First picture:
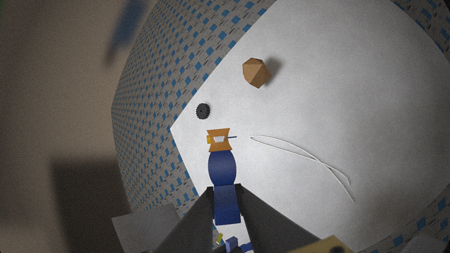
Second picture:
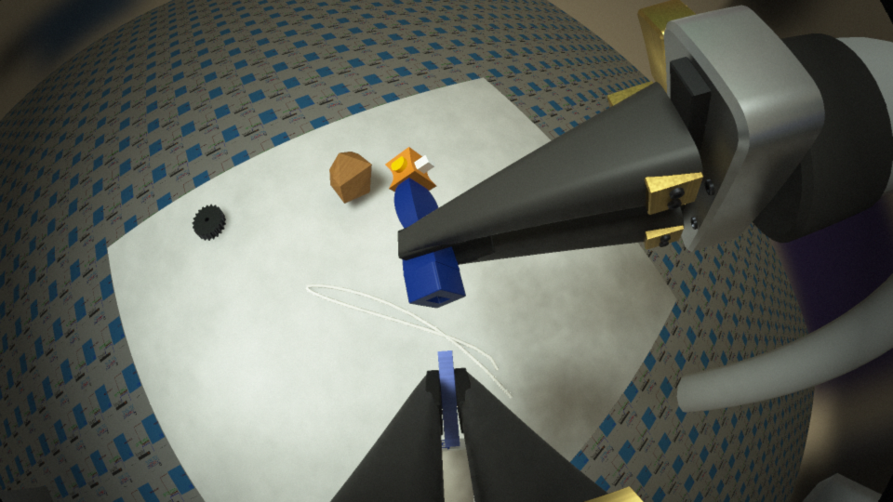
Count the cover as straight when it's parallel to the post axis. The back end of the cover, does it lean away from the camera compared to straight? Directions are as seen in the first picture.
Yes

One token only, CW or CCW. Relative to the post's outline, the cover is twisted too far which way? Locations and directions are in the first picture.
CW

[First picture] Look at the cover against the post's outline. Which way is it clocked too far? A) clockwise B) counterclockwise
A

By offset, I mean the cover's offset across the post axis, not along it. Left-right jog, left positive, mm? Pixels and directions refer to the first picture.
-2 mm

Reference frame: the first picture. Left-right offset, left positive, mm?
2 mm

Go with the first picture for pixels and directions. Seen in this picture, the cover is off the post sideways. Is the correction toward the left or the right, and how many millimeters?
Toward the right, 2 mm
